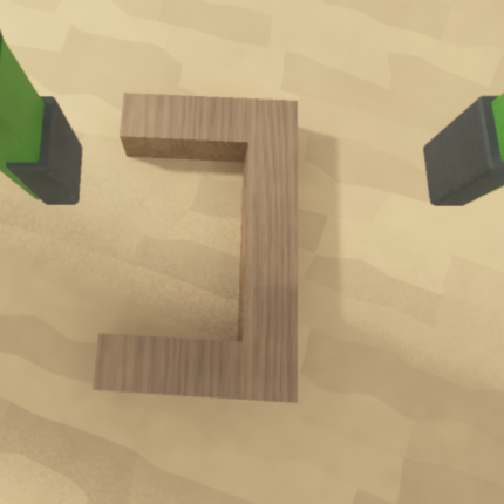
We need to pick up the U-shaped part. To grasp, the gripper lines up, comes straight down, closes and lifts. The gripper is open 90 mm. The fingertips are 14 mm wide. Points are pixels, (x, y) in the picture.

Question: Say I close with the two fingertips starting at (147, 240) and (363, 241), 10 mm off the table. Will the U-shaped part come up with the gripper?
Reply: Yes
